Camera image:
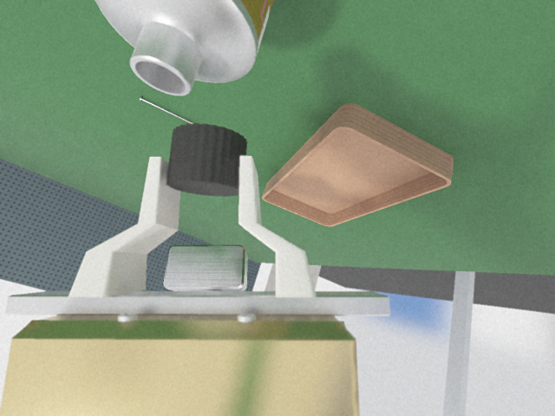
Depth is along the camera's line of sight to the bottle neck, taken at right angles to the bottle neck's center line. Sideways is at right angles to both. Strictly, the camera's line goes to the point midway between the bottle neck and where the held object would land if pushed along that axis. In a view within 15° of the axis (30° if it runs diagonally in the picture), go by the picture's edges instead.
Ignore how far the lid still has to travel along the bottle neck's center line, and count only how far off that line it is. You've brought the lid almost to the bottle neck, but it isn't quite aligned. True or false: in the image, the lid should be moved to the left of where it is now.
True

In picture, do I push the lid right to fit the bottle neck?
No

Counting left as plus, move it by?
22.3 mm

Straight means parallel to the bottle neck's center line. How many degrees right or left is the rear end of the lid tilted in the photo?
11° right.

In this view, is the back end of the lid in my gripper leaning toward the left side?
No

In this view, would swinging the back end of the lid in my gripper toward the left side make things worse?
No
